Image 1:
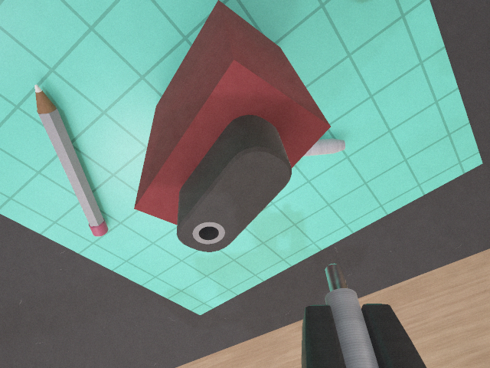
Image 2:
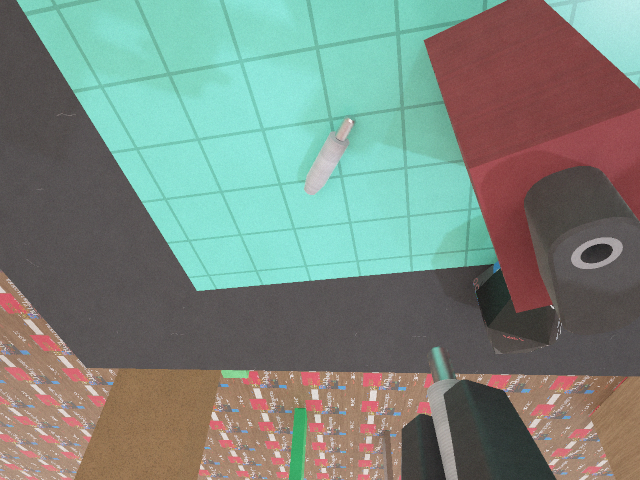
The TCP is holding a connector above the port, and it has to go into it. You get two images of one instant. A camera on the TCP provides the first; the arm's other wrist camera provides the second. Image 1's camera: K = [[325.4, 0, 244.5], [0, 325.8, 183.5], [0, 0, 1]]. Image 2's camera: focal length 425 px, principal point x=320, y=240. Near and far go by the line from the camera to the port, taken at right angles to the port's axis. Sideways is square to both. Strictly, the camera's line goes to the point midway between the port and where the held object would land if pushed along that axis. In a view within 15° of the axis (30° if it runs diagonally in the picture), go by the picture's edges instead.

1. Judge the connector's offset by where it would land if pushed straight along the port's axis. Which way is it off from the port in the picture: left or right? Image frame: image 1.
Right
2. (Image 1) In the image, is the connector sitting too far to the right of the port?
Yes
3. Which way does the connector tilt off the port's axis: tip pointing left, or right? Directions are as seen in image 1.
Right
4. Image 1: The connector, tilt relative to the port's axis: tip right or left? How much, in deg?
Right, 6°
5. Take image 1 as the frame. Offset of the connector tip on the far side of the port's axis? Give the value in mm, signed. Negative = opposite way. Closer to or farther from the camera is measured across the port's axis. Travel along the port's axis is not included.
20.7
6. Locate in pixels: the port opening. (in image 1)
x=208, y=233
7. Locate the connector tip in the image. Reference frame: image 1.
x=333, y=267
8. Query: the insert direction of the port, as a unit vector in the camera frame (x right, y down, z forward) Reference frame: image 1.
[-0.11, -0.63, 0.77]
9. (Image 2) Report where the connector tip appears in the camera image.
x=437, y=351
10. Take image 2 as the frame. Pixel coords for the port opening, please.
x=596, y=253
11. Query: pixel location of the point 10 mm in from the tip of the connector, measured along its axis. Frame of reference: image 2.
x=446, y=386
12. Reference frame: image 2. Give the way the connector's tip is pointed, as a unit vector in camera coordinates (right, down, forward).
[-0.01, -0.63, 0.77]
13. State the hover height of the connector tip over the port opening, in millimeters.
7.5 mm
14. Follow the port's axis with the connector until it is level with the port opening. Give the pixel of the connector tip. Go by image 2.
x=432, y=326
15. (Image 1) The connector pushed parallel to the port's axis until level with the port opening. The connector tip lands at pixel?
x=326, y=249
